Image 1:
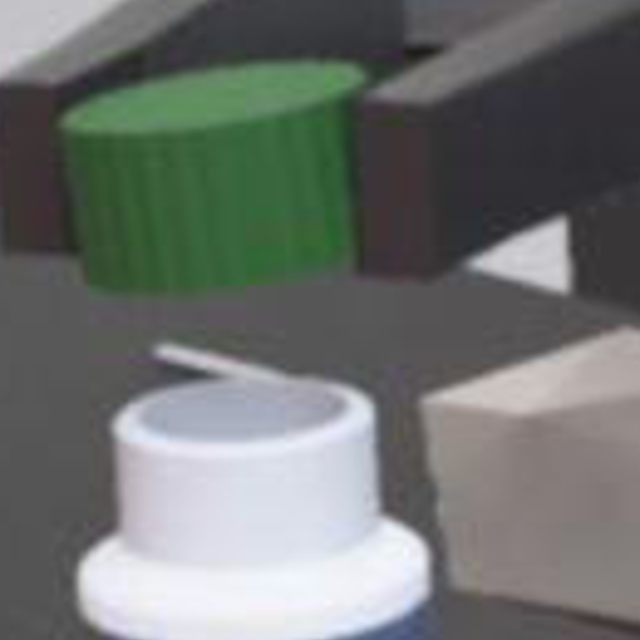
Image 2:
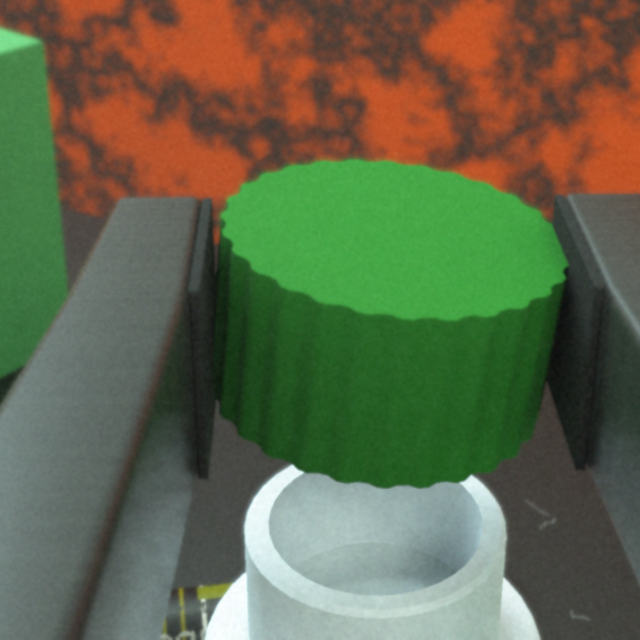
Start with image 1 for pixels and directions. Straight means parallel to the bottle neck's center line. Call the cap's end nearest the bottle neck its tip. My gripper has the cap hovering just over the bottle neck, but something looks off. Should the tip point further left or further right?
Further left.
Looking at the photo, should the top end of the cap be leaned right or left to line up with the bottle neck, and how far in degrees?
Right, 5°
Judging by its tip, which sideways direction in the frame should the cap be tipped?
Left
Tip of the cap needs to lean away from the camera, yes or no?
Yes
